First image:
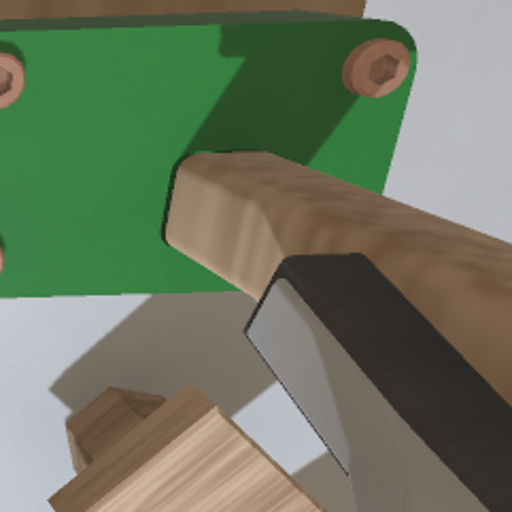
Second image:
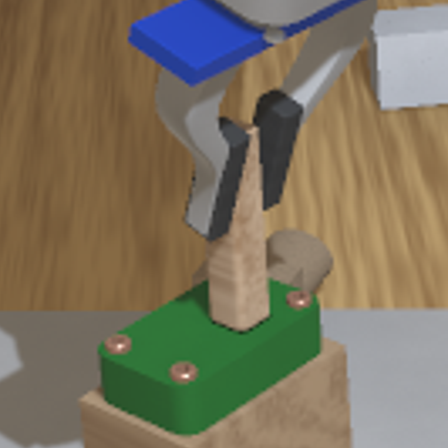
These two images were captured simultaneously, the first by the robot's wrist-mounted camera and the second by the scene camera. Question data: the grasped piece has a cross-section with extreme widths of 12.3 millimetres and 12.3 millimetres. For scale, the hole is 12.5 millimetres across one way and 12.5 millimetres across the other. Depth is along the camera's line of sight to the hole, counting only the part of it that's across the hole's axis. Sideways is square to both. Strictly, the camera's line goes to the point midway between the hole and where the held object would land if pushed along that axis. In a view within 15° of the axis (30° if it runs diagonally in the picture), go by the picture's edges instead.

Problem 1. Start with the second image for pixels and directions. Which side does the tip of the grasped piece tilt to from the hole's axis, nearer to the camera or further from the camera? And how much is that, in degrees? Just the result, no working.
0°
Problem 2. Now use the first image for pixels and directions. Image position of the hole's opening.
(215, 199)
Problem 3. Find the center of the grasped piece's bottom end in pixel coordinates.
(217, 199)
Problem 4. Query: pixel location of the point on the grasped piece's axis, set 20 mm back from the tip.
(329, 254)
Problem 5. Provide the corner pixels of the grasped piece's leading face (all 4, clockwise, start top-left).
(182, 158), (270, 155), (251, 238), (166, 241)
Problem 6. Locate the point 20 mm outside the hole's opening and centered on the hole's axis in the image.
(326, 252)
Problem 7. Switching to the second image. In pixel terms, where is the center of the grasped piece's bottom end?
(240, 317)
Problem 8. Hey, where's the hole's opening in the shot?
(240, 318)
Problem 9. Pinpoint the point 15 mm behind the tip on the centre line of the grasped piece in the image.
(236, 266)
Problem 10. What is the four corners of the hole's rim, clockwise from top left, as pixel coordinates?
(206, 321), (238, 301), (274, 315), (243, 335)
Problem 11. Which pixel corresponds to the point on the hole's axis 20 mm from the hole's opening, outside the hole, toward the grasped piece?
(235, 249)
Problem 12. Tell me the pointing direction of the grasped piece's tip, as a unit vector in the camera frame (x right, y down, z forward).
[0.08, 0.95, 0.29]
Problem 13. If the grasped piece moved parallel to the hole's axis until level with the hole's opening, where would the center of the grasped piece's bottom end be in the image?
(240, 318)
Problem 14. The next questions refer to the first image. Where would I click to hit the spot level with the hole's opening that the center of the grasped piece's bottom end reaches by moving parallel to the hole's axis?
(216, 198)
